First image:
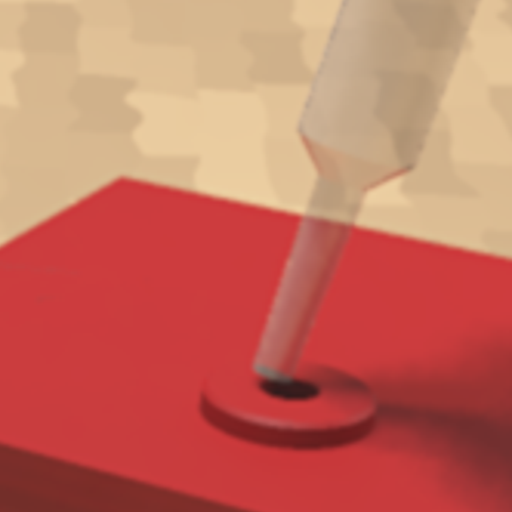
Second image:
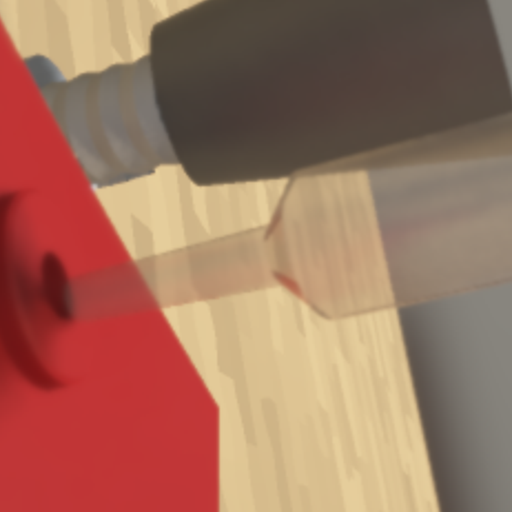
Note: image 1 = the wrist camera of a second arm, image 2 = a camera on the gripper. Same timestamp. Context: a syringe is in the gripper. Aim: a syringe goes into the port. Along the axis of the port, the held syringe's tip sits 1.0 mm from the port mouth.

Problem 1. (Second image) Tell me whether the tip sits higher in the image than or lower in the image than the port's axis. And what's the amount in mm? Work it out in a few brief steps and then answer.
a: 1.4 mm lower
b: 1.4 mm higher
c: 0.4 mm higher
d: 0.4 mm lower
Tip at [79, 299], port at [57, 285]
Gap along the axis ≈ 1.0 mm
Pushed straight in, it lands at [67, 302]
Its miss has a component of 18.8 px down in the image
Scale that way ≈ 13.26 px/mm
Offset = 18.8 / 13.26 = 1.4 mm
So: a

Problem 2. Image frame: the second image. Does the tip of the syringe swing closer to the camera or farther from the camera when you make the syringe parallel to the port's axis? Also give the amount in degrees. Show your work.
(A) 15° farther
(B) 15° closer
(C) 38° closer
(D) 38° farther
If it were straight, the syringe would be seen about 69° from end-on
It's seen about 54° from end-on
Its back end leans 69 - 54 = 15° closer to the camera, so its tip points farther from the camera
So: B

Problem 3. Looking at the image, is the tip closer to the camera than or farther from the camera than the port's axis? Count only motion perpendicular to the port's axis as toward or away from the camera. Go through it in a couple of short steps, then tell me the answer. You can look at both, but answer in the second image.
The second image: tip at [79, 299], port at [57, 285]
The first image: tip at [271, 373], port at [289, 389]
Let g be the gap along the axis, d the offset away from the second image's camera, and s the offset downward in the second image
s ≈ 1.4 mm
In the second image it looks 1.4 mm out along the axis: 0.93 g + 0.38 d = 1.4
In the first image it looks -1.7 mm across the axis (right is positive): -0.88 d - 0.47 s = -1.7
Solving: g = 1.0 mm, d = 1.2 mm
So: farther

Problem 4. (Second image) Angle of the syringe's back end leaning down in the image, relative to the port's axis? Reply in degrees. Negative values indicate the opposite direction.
1
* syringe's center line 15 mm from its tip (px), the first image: [332, 209]
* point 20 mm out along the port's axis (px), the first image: [319, 165]
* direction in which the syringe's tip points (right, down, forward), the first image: [-0.27, 0.87, 0.40]
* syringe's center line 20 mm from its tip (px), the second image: [313, 246]
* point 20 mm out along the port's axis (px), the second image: [311, 221]
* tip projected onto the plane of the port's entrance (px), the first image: [270, 384]
